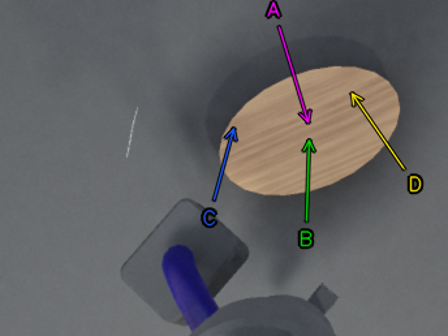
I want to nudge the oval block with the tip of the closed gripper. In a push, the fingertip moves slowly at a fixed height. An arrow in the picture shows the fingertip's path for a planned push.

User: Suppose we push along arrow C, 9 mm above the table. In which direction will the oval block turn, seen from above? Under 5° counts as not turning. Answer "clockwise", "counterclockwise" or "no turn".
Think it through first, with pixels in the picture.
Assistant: The push goes from (214, 200) to (233, 128).
In the picture, it goes mostly up.
The center of mass is at (309, 130).
The push's line passes left of the center of mass.
Pushing up, left of the center of mass, turns it clockwise.
Answer: clockwise
